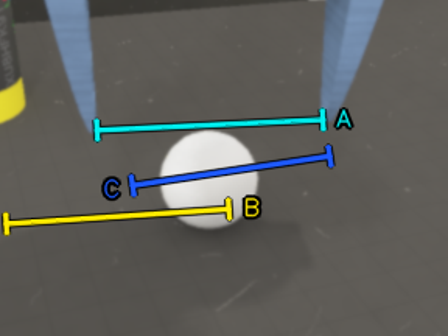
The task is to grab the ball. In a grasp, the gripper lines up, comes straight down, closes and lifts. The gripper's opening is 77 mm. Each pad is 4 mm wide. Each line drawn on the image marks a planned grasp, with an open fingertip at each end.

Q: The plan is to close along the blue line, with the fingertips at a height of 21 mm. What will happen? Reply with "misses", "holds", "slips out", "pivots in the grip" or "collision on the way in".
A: holds
